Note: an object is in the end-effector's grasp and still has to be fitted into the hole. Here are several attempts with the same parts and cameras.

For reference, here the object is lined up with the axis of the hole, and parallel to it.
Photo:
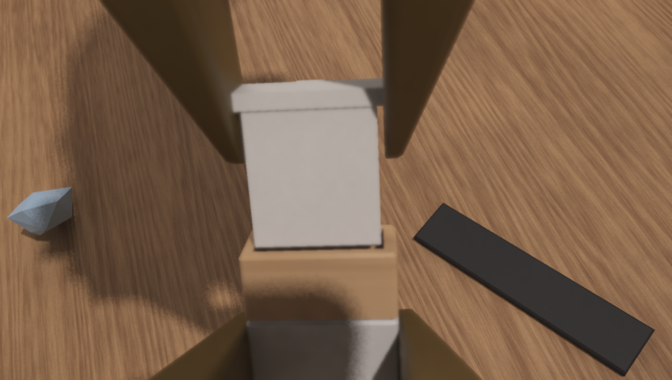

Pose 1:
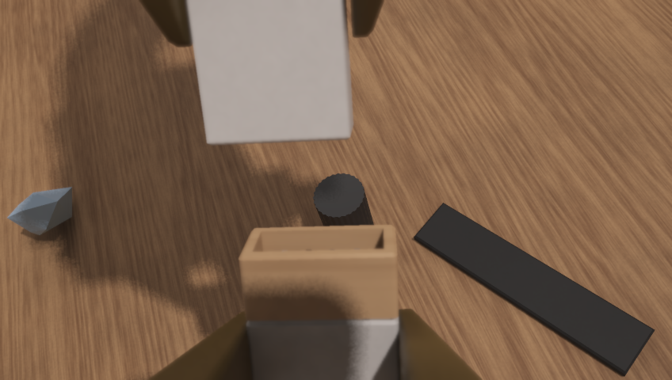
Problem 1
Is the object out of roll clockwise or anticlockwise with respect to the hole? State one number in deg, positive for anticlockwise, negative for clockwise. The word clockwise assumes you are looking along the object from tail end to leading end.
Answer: -2
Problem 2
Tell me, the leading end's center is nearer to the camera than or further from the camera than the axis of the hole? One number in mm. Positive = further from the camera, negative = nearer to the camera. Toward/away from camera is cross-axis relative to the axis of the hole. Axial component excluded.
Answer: -4.6
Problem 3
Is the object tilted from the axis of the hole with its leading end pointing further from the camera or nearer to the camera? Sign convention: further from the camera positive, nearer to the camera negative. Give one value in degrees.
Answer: 0
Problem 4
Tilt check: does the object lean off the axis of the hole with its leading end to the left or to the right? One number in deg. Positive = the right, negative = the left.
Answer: 1
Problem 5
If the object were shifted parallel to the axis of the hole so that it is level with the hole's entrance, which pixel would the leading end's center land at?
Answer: [292, 258]
